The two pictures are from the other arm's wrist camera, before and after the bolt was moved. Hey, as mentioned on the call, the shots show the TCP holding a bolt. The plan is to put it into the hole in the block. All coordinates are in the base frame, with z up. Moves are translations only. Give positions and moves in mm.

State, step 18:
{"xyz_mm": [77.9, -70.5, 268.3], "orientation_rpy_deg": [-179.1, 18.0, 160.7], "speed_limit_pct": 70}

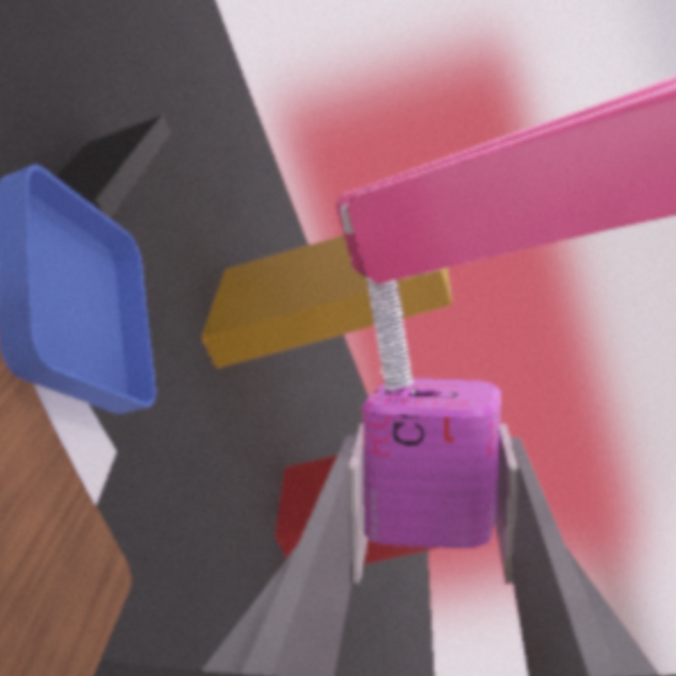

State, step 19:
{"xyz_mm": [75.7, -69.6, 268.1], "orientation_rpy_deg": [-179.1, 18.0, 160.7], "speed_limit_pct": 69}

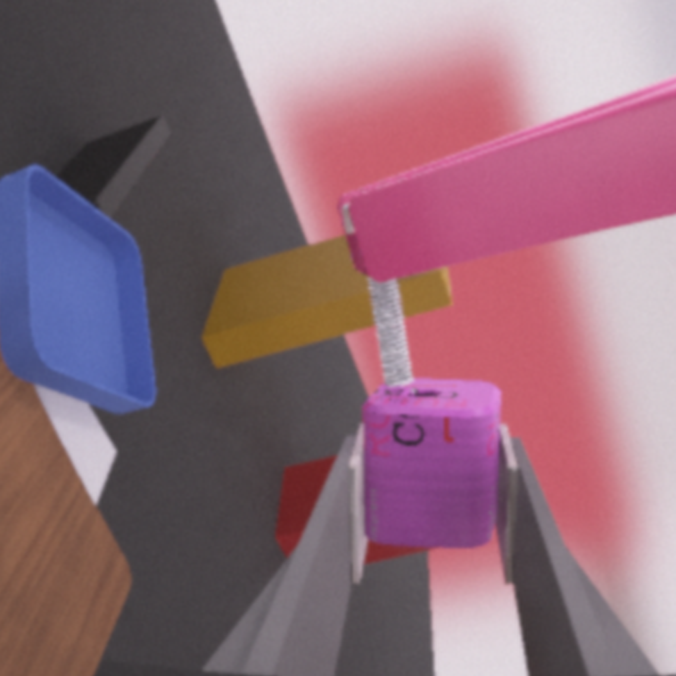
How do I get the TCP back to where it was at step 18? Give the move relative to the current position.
[2.2, -0.9, 0.2]
